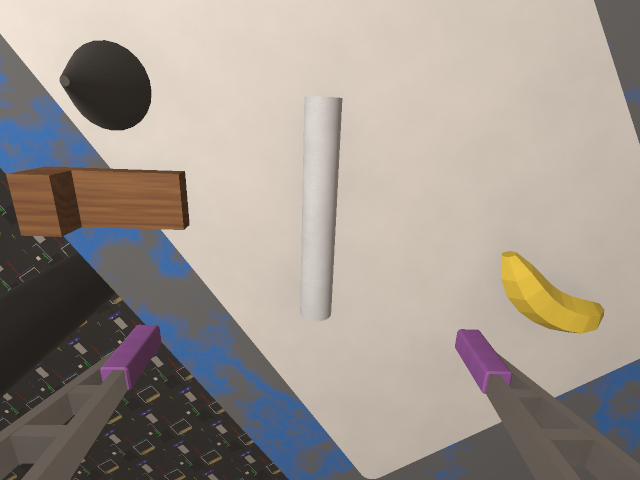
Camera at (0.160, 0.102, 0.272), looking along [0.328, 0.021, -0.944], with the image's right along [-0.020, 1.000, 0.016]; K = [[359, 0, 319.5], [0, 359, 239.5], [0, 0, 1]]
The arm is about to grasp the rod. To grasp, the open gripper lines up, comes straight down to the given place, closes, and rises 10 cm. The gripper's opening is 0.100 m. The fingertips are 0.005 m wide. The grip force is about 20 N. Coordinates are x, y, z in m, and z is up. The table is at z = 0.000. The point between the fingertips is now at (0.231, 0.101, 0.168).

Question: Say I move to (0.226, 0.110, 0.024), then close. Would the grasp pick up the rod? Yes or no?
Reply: No

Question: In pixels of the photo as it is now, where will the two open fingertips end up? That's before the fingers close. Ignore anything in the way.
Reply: (253, 211) and (393, 214)

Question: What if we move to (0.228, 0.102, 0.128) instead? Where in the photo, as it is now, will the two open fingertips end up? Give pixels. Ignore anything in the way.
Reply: (198, 277) and (424, 281)

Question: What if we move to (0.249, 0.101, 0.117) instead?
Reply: (207, 307) and (411, 310)

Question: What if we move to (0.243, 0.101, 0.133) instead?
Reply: (196, 313) and (422, 316)

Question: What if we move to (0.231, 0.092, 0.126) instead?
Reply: (177, 280) and (400, 283)

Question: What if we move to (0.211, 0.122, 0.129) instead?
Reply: (241, 241) and (475, 246)

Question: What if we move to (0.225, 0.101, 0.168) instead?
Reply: (159, 320) and (457, 325)
